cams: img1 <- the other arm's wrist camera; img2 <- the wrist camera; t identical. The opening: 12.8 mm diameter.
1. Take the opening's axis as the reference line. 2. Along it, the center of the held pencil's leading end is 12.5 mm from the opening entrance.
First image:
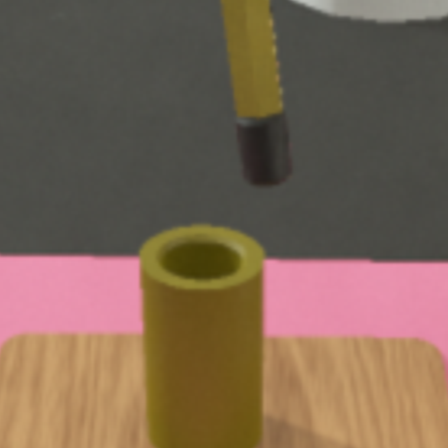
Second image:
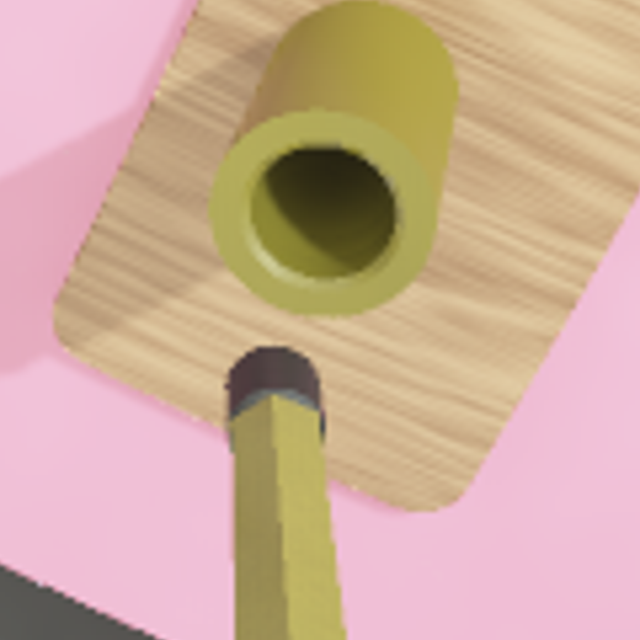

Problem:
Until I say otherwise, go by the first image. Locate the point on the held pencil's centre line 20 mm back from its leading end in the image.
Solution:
(251, 48)
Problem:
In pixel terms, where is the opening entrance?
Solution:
(202, 256)
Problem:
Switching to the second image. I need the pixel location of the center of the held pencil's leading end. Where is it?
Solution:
(272, 383)
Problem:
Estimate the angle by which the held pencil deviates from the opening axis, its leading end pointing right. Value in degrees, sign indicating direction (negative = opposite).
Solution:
-9
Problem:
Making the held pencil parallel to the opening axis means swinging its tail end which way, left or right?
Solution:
left
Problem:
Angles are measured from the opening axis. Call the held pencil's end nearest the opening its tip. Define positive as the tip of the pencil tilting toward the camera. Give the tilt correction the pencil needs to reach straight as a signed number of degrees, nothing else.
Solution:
7
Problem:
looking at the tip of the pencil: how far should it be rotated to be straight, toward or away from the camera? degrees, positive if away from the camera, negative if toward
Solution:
-7°
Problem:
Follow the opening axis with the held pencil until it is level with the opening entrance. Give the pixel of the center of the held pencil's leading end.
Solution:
(293, 319)
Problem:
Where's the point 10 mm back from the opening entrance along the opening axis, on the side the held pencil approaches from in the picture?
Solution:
(307, 262)
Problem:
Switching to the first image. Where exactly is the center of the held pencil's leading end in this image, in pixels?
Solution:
(268, 180)
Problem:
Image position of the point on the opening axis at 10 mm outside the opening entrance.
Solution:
(201, 199)
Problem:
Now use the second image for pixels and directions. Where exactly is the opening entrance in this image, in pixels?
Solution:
(322, 216)
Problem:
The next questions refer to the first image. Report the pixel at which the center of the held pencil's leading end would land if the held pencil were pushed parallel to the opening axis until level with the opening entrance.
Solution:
(267, 251)
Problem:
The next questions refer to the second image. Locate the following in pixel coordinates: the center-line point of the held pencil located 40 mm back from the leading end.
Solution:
(290, 625)
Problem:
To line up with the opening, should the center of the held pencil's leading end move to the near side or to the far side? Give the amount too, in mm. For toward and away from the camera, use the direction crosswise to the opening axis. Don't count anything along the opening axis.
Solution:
near side, 10.5 mm
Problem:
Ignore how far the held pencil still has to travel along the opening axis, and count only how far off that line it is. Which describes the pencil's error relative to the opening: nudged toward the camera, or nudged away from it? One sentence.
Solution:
It's nudged away from the camera.
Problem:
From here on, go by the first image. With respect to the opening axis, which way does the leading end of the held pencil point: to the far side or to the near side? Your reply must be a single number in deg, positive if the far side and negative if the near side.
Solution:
-7
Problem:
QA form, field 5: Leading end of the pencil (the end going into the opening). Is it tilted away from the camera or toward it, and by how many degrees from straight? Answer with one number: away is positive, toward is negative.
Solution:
-7°
